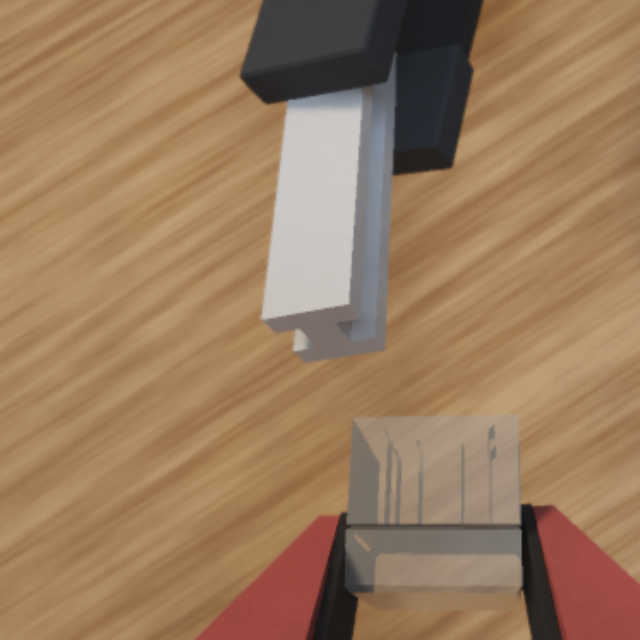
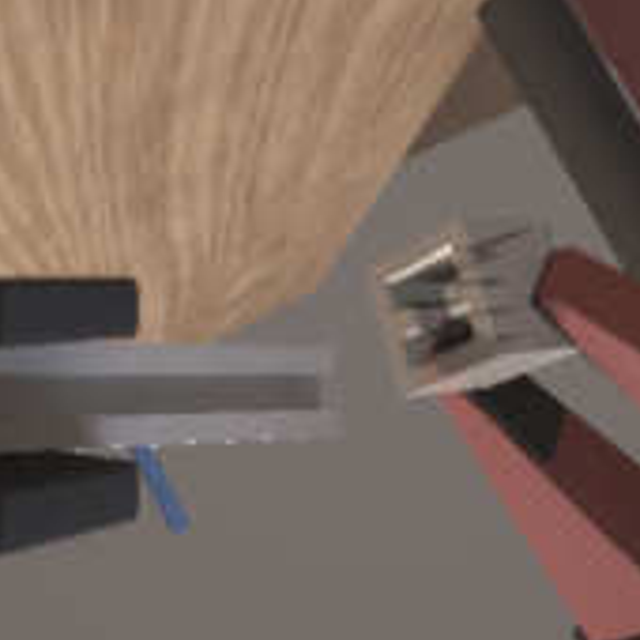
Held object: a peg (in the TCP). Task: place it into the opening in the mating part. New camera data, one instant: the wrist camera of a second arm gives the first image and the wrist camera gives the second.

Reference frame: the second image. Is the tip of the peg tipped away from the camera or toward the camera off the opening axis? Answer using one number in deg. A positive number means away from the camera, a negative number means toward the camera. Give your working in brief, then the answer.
If it were straight, the peg would be seen about 49° from end-on
It's seen about 51° from end-on
Its back end leans 51 - 49 = 2° away from the camera, so its tip points toward the camera
Answer: -2
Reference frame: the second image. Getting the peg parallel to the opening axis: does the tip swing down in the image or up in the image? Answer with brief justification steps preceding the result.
Tip at [308, 393]
50 mm back along its center line: [26, 398]
If it were straight, that would be at [33, 424]
The difference has a component of 25.7 px up in the image
At about 7.34 px/mm, that's 25.7 / 7.34 = 3.5 mm
Its back end leans asin(3.5 / 50) = 4° that way, so its tip points down in the image
Answer: up
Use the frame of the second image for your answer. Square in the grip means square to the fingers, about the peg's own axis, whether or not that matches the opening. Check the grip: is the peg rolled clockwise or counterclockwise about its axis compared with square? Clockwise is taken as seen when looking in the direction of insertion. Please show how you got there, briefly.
Across its tip, its midline runs from [306, 351] to [310, 437]
Square in the fingers, that would run from [310, 351] to [306, 437]
So it's rolled about 9° counterclockwise
Answer: counterclockwise
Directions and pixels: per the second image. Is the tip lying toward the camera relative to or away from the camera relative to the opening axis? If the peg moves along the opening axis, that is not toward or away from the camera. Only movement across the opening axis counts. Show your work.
The second image: tip at [308, 393], opening at [429, 309]
The first image: tip at [325, 335], opening at [442, 441]
Let g be the gap along the axis, d the offset away from the second image's camera, and s the offset downward in the second image
s ≈ 12.6 mm
In the second image it looks 20.9 mm out along the axis: 0.67 g + 0.74 d - 0.04 s = 20.9
In the first image it looks 16.3 mm out along the axis: 0.95 g - 0.11 d + 0.29 s = 16.3
Solving: g = 15.1 mm, d = 15.3 mm
Answer: away
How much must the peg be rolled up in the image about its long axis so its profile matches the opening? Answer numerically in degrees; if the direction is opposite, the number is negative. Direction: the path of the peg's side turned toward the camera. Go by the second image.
13
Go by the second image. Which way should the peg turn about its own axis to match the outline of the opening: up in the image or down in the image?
up
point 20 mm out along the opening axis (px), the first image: [444, 327]
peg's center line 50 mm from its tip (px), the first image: [344, 100]
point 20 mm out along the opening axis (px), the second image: [343, 312]
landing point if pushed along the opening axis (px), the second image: [372, 387]
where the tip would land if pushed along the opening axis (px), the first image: [318, 426]
